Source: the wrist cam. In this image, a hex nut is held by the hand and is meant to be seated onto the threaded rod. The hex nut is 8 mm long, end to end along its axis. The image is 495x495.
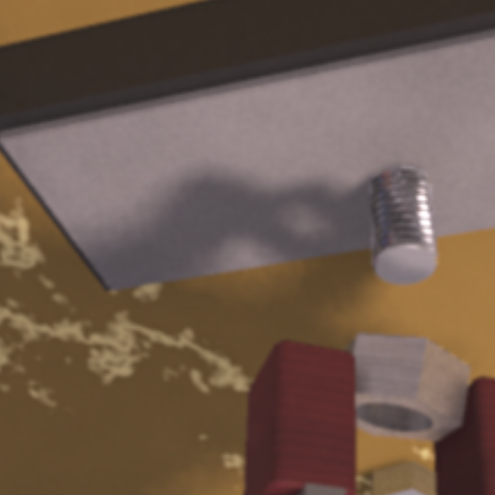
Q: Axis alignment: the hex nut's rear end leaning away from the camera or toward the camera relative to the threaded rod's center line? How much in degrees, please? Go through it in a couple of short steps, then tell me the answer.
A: If it were straight, the hex nut would be seen about 58° from end-on
It's seen about 68° from end-on
Its rear end leans 68 - 58 = 10° away from the camera, so its leading end points toward the camera
So: away, 10°

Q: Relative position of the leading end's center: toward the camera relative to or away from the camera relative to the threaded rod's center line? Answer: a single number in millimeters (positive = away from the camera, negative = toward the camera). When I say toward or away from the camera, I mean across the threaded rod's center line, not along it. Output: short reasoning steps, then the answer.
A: Leading end at (403, 359), threaded rod at (405, 266)
Gap along the axis ≈ 19.8 mm
Pushed straight on, it lands at (397, 244)
Its miss has a component of 22.3 px toward the camera
Scale that way ≈ 4.22 px/mm
Offset = 22.3 / 4.22 = 5.3 mm
So: -5.3

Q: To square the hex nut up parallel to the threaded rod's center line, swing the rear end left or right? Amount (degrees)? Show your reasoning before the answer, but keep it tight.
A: Leading end at (403, 359)
10 mm back along its center line: (391, 428)
If it were straight, that would be at (407, 424)
The difference has a component of 16.4 px left
At about 7.59 px/mm, that's 16.4 / 7.59 = 2.2 mm
Its rear end leans asin(2.2 / 10) = 13° that way, so its leading end points right
So: right, 13°
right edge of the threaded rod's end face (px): (437, 264)
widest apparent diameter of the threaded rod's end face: 64 px
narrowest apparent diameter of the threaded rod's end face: 39 px
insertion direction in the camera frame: [-0.01, -0.88, 0.48]
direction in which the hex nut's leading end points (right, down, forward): [0.19, -0.93, 0.31]
